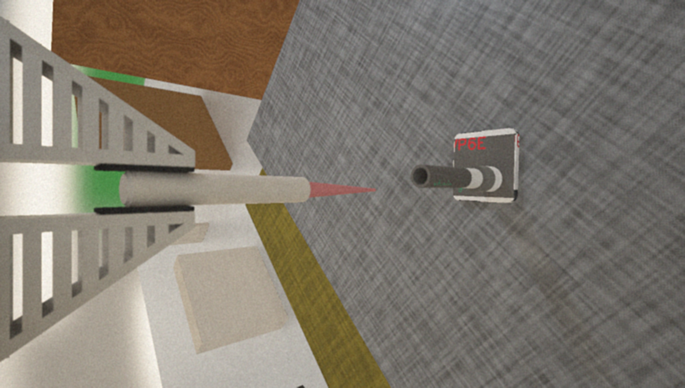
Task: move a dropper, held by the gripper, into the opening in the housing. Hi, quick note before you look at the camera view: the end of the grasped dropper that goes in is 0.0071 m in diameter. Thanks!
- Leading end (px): [375, 189]
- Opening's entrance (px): [420, 176]
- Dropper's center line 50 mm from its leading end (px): [300, 189]
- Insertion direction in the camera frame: [0.74, 0.00, 0.67]
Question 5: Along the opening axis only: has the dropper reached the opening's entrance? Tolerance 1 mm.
Yes
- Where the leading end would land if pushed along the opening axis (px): [375, 189]
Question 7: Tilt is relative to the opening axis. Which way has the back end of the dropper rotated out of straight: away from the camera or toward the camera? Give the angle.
Toward the camera, 5°
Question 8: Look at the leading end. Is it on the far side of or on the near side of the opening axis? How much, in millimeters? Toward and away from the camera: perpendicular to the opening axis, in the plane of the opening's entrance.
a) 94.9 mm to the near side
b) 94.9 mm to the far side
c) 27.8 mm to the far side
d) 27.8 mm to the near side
c
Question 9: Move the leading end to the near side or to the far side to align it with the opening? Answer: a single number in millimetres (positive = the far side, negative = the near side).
-27.8
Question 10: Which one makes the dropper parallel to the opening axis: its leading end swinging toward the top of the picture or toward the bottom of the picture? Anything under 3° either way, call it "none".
none
